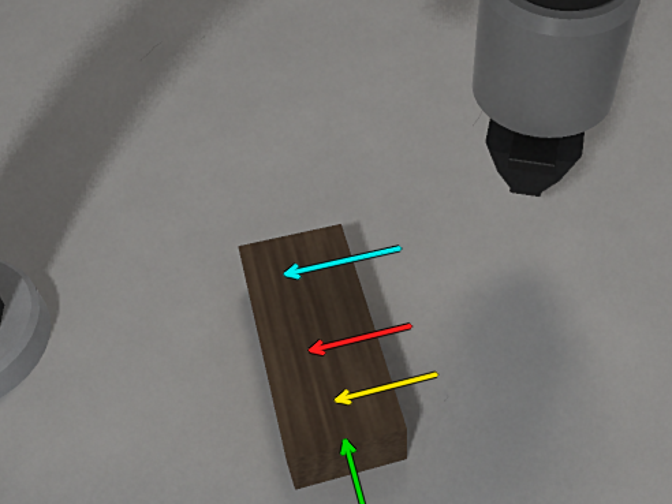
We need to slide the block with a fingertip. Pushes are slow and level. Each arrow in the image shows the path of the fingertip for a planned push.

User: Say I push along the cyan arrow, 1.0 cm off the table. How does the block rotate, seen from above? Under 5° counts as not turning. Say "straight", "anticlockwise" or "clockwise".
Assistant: anticlockwise
